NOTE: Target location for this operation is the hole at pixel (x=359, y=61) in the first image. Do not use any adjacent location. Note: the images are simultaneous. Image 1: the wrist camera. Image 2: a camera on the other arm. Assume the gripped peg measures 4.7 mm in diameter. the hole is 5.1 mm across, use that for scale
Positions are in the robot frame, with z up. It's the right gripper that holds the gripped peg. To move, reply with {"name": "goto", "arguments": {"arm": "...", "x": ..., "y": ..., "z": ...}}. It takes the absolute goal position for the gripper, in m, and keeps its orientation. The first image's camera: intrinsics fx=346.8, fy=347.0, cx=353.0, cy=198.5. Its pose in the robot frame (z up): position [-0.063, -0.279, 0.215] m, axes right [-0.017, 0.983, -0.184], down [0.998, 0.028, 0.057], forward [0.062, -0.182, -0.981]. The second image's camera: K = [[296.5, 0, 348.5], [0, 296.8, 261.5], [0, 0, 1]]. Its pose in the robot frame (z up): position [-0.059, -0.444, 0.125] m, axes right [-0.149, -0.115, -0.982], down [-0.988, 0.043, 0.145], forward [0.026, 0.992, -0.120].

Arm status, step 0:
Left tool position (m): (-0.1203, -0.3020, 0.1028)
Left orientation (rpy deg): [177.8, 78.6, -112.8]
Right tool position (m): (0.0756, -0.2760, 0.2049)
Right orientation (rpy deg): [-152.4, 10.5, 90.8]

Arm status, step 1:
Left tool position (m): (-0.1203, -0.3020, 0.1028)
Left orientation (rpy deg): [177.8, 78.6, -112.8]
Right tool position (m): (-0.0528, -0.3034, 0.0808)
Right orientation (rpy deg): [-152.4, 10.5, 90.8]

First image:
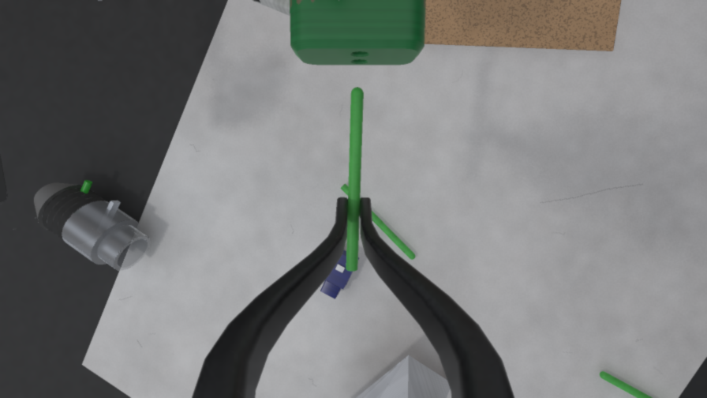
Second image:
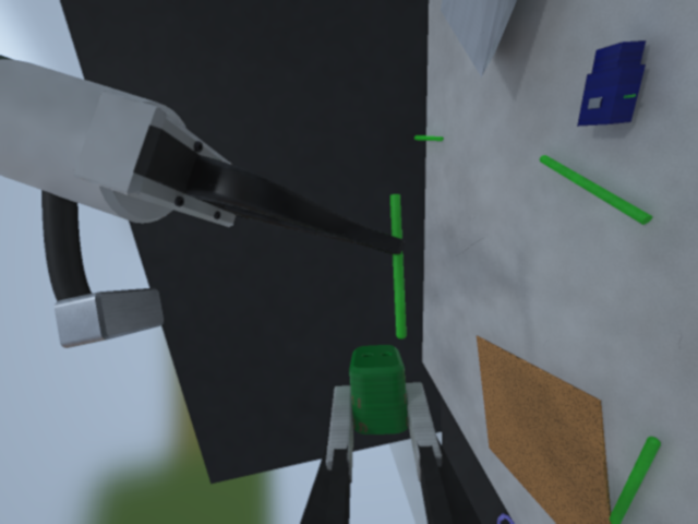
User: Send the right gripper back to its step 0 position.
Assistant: {"name": "goto", "arguments": {"arm": "right", "x": 0.0756, "y": -0.2760, "z": 0.2049}}
